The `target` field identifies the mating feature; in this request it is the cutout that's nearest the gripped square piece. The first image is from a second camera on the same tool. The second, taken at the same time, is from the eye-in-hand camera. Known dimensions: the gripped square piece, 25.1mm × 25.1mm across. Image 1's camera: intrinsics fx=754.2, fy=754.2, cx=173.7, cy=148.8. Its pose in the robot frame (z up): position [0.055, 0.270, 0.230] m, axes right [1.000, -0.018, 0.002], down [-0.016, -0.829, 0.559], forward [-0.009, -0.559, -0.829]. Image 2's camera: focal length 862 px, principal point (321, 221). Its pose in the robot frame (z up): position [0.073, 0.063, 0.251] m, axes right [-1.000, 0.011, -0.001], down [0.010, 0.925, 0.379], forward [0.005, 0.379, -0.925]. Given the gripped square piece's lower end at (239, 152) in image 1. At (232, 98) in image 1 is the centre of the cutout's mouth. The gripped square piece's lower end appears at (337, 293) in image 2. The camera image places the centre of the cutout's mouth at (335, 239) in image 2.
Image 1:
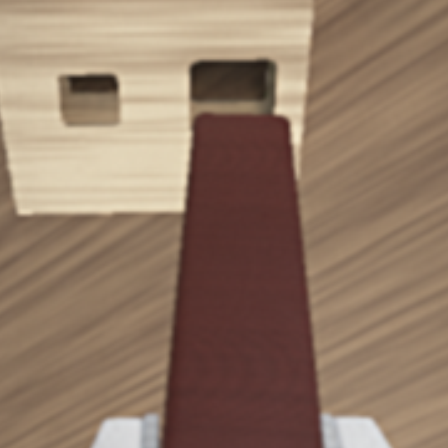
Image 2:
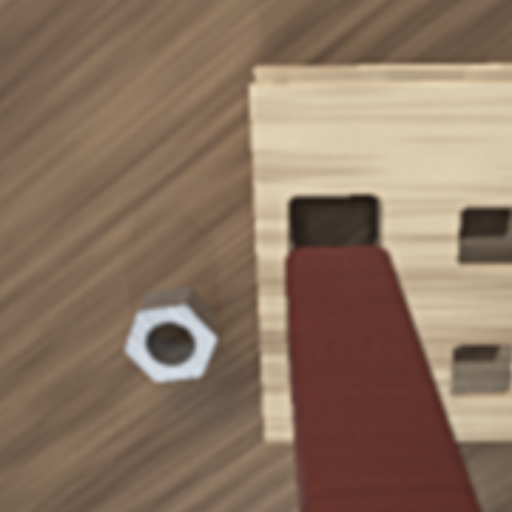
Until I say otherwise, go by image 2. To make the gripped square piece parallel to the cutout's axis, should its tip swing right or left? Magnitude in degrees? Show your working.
Tip at (337, 293)
50 mm back along its center line: (361, 414)
If it were straight, that would be at (341, 415)
The difference has a component of 19.9 px right
At about 5.35 px/mm, that's 19.9 / 5.35 = 3.7 mm
Its tail end leans asin(3.7 / 50) = 4° that way, so its tip points left
Final answer: right, 4°
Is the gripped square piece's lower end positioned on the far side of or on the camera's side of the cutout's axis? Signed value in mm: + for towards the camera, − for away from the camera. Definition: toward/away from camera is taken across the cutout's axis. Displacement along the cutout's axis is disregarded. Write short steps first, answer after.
Image 2: tip at (337, 293), cutout at (335, 239)
Image 1: tip at (239, 152), cutout at (232, 98)
Let g be the gap along the axis, d the offset away from image 2's camera, and s the offset to the right in image 2
s ≈ 0.0 mm
In image 2 it looks 13.1 mm out along the axis: 0.4 g + 0.92 d = 13.1
In image 1 it looks 14.3 mm out along the axis: 0.51 g - 0.86 d - 0.09 s = 14.3
Solving: g = 30.0 mm, d = 1.2 mm
Final answer: -1.2
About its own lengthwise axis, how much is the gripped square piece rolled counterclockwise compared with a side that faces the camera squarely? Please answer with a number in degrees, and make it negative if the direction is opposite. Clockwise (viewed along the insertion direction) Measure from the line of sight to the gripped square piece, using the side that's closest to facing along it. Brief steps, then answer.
Across its tip, its midline runs from (288, 294) to (385, 291)
Square to the camera, that would run from (289, 302) to (384, 283)
So it's rolled about 10° clockwise
Final answer: -10
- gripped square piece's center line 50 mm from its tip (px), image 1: (239, 287)
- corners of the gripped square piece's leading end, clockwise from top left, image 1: (196, 113), (287, 116), (281, 189), (195, 186)
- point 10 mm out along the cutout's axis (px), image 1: (234, 116)
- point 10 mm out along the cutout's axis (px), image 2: (335, 254)
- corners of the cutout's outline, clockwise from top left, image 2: (286, 194), (383, 193), (382, 281), (288, 282)
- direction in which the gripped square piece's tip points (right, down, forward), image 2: [-0.07, -0.38, 0.92]
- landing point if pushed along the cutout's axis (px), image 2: (335, 242)
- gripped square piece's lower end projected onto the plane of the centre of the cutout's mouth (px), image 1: (232, 95)
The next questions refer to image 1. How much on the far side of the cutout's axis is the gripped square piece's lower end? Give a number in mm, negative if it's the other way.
-1.2
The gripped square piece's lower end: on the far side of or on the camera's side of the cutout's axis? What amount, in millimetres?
camera's side, 1.2 mm
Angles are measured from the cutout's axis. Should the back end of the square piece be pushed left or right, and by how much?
Right, 4°
